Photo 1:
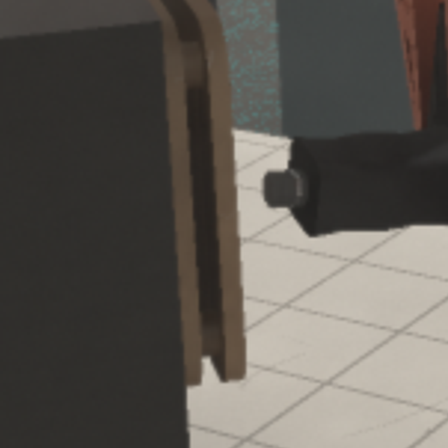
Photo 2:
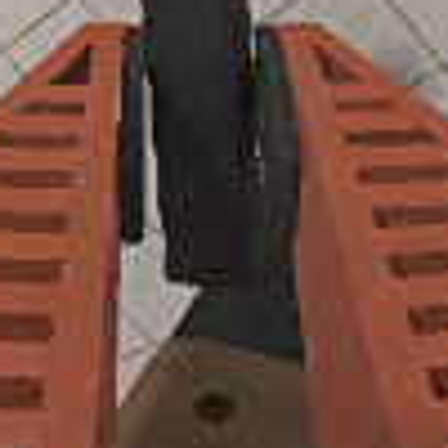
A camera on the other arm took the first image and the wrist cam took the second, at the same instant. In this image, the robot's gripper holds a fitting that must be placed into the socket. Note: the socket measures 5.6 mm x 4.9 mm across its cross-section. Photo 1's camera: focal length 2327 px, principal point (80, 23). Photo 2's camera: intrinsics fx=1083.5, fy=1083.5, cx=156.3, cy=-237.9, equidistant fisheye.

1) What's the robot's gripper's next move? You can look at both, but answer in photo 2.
Tilt the fitting's rear end 6° right and 7° towards the camera, pivoting on its tip. Twist it 8° clockwise, as seen from its rear end. Move the fitting 8.0 mm towards the camera. Then push it straight in.
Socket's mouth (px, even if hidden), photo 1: (166, 154)
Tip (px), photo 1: (267, 190)
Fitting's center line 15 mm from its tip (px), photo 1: (376, 181)
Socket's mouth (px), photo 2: (214, 408)
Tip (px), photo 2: (218, 292)
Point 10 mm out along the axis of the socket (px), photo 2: (217, 355)
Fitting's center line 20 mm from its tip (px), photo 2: (207, 154)
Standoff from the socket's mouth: 13.3 mm
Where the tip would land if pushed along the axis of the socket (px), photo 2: (215, 364)
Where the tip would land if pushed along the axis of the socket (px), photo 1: (165, 201)
